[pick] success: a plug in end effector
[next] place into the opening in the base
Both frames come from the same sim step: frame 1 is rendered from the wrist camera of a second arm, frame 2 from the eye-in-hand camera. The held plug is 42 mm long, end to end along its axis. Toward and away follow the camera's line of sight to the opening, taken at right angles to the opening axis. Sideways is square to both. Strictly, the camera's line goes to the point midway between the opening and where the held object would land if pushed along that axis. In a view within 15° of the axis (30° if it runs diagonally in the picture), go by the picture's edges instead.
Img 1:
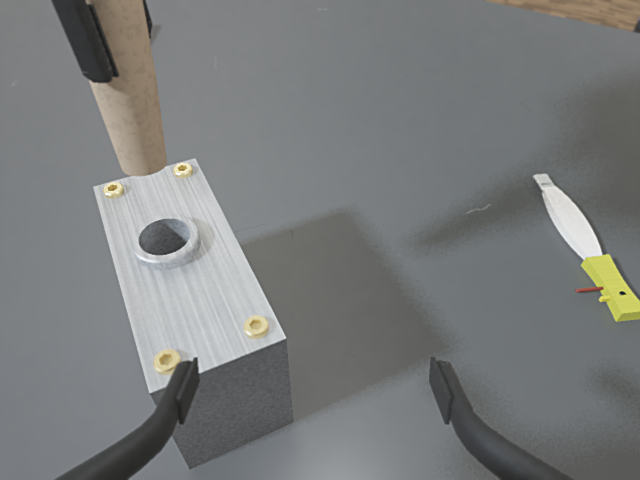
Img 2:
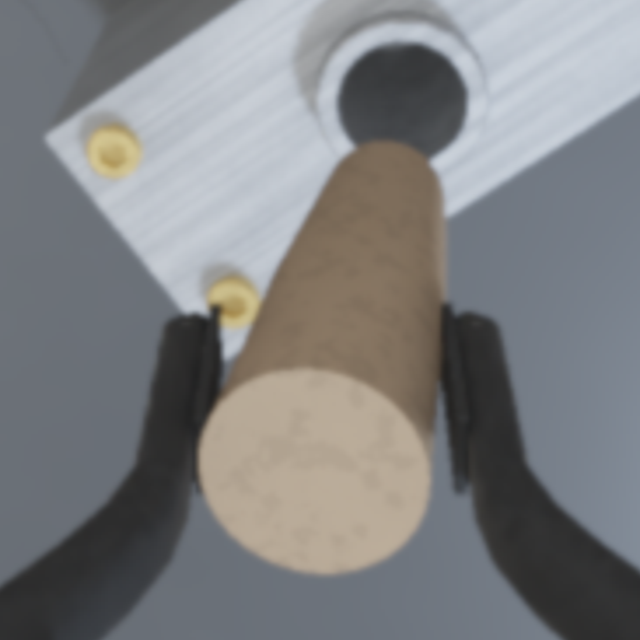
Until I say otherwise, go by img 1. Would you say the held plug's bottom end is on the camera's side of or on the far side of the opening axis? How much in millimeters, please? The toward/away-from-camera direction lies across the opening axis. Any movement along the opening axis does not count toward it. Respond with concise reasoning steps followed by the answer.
Img 1: tip at x=144, y=164, opening at x=164, y=236
Img 2: tip at x=385, y=196, opening at x=402, y=103
Let g be the gap along the axis, d the offset away from img 1's camera, and s the offset to the right in img 1
s ≈ 0.7 mm
In img 1 it looks 18.1 mm out along the axis: 0.72 g + 0.69 d = 18.1
In img 2 it looks -2.6 mm across the axis (right is positive): -0.9 d - 0.43 s = -2.6
Solving: g = 22.7 mm, d = 2.6 mm
Final answer: 2.6 mm to the far side
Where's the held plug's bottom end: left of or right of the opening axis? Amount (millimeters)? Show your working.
Tip at x=144, y=164, opening at x=164, y=236
Gap along the axis ≈ 22.6 mm
Pushed straight in, it lands at x=165, y=229
Its miss has a component of 2.6 px right
Scale that way ≈ 3.76 px/mm
Offset = 2.6 / 3.76 = 0.7 mm
Final answer: 0.7 mm right
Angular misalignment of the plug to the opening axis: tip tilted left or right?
left
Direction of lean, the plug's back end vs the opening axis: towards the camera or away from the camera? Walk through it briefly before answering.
Tip at x=144, y=164
30 mm back along its center line: x=113, y=39
If it were straight, that would be at x=107, y=47
The difference has a component of 8.6 px away from the camera
At about 2.21 px/mm, that's 8.6 / 2.21 = 3.9 mm
Its back end leans asin(3.9 / 30) = 7° that way, so its tip points towards the camera
Final answer: away
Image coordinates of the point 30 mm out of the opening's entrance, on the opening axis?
x=135, y=146
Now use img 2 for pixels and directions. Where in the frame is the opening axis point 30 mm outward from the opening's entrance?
x=418, y=221
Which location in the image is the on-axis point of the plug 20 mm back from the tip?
x=357, y=303
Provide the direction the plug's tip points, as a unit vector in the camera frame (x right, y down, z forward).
[0.14, -0.27, 0.95]
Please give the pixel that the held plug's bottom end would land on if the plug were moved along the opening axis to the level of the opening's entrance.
x=378, y=111
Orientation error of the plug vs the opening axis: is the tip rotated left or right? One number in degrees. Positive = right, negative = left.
8
